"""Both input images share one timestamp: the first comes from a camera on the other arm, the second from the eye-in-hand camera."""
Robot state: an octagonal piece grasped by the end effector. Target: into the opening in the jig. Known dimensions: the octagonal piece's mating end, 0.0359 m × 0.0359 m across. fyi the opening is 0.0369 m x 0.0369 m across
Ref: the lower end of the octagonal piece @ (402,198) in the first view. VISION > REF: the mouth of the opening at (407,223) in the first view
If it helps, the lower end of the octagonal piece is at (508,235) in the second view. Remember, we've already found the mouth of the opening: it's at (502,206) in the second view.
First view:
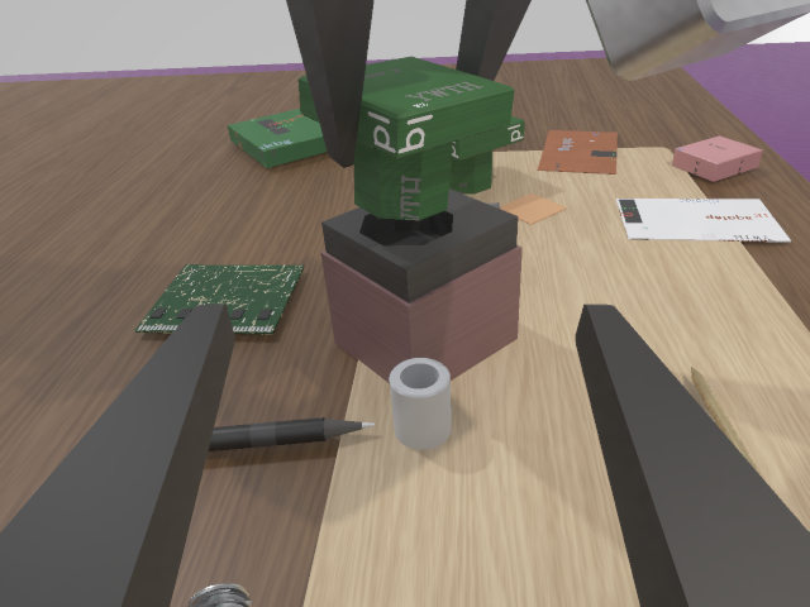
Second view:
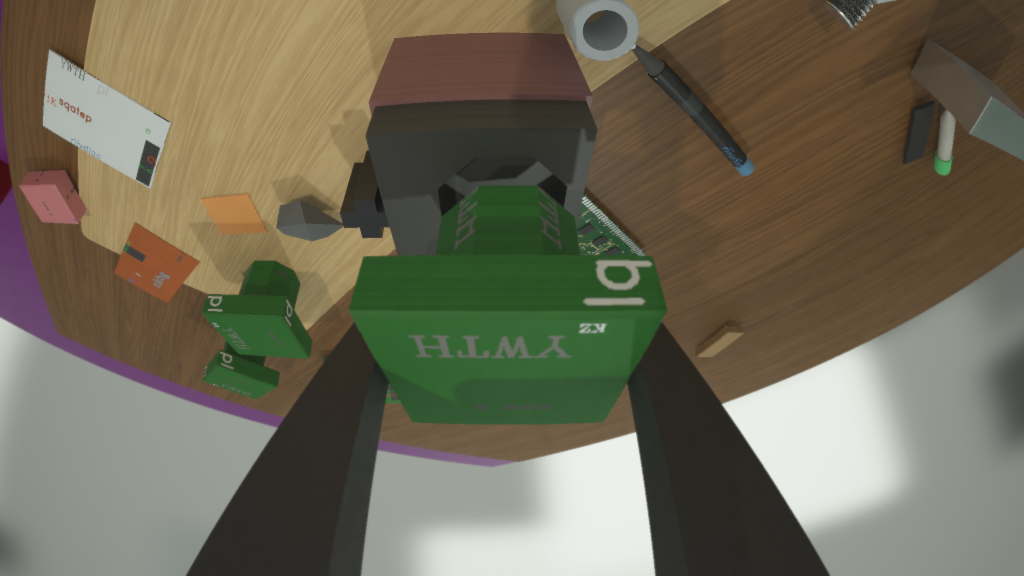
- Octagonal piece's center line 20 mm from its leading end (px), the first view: (403,149)
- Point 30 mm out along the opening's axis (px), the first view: (402,152)
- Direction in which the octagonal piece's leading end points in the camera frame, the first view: [-0.03, 0.82, 0.57]
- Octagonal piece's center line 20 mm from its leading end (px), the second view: (508,292)
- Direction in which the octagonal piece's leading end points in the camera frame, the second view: [0.00, -0.79, 0.61]
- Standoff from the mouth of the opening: 11.0 mm
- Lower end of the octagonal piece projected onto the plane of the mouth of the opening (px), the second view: (505,208)
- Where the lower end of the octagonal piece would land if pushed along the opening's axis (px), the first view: (403,223)
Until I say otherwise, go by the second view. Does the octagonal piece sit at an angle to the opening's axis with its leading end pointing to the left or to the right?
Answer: Right
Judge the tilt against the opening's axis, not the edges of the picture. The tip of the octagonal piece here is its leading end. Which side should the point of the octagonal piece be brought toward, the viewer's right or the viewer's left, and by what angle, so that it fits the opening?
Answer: The viewer's left, 3°
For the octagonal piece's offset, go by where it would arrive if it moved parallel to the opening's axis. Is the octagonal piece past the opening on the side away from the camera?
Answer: Yes
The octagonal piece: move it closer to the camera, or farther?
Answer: Closer
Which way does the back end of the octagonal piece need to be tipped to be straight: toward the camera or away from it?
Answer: The back end needs to be tipped away from the camera.
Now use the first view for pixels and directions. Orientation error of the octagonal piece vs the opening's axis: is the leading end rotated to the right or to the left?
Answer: Left
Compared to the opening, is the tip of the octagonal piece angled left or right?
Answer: Left.
